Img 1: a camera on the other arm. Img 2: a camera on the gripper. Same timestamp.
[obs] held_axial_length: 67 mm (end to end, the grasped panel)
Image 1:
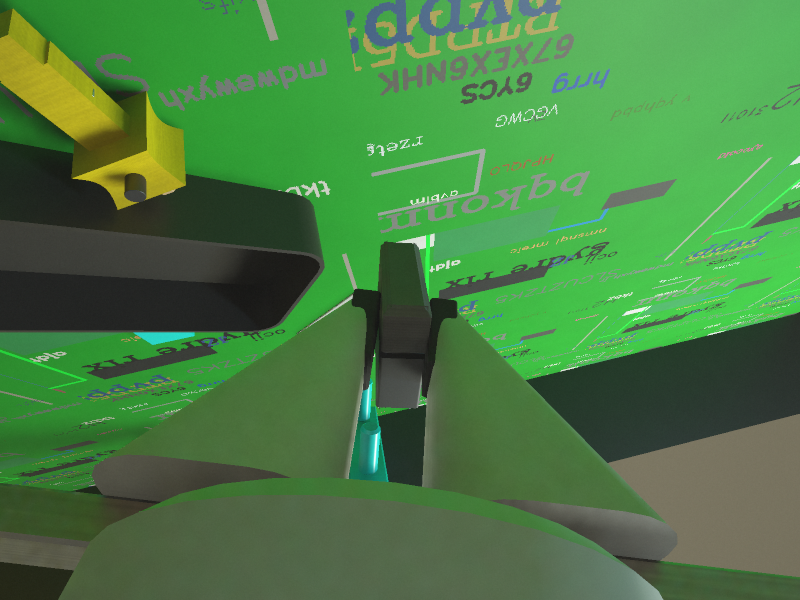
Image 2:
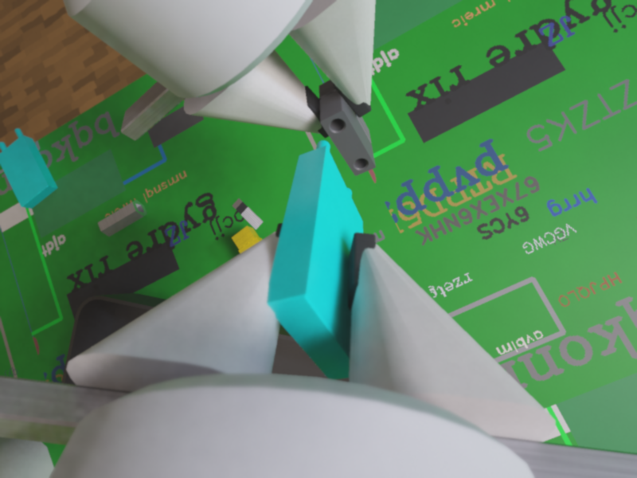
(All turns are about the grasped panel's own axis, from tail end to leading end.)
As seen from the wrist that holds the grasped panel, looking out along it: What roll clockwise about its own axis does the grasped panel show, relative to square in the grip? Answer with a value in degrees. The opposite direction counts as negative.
-30
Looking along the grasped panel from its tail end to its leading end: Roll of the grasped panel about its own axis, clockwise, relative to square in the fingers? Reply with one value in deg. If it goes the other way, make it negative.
-30
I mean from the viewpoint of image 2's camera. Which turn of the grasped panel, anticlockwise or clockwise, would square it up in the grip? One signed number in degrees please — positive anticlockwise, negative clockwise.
-30
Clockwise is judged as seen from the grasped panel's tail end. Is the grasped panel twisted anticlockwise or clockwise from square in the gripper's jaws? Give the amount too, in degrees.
Anticlockwise, 30°
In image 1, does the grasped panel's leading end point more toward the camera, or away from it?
Toward
